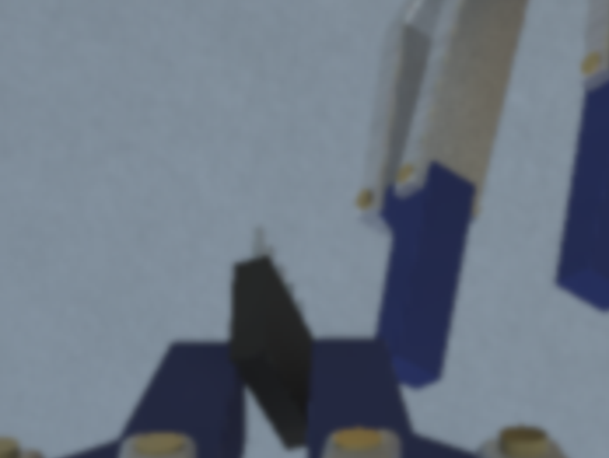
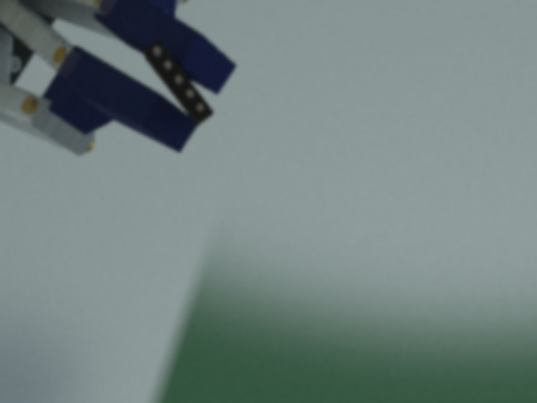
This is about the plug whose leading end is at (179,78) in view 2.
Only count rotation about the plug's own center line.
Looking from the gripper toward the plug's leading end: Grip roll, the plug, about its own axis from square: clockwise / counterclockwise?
counterclockwise

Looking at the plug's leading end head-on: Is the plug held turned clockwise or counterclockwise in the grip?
clockwise
